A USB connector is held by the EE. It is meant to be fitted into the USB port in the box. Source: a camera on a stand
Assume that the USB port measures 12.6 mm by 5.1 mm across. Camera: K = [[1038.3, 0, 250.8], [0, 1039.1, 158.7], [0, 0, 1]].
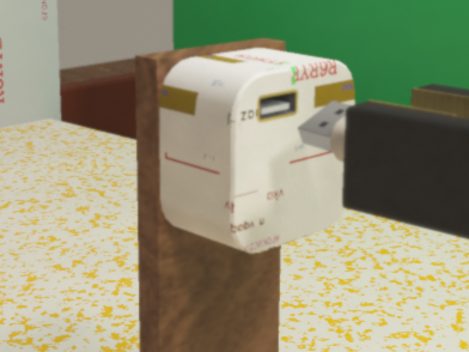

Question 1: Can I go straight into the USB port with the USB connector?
No. Swing the USB connector's tail end 6.4° away from the viewer, pivoting on its tip. Turn it 24.8° clockwise, as seen from its tail end. Move the USB connector 1.7 mm toward the top of the picture. Then guide it straight in.
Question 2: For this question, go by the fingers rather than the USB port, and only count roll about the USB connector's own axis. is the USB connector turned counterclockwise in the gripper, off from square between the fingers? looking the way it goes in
yes
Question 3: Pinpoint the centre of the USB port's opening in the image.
(278, 105)
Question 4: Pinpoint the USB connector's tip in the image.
(317, 121)
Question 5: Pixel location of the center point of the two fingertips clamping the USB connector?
(388, 142)
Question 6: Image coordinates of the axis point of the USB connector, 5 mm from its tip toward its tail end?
(332, 125)
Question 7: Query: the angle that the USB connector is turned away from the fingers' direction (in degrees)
11.8°
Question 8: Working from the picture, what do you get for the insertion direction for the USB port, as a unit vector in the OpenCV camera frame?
[-0.71, -0.19, 0.68]
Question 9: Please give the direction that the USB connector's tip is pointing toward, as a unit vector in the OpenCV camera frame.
[-0.62, -0.21, 0.75]
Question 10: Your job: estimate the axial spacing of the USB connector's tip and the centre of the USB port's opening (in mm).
12.6 mm
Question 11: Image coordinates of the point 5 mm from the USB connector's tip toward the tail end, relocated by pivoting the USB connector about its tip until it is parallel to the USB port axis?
(334, 125)
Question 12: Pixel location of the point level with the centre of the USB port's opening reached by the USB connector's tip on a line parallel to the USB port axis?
(277, 112)
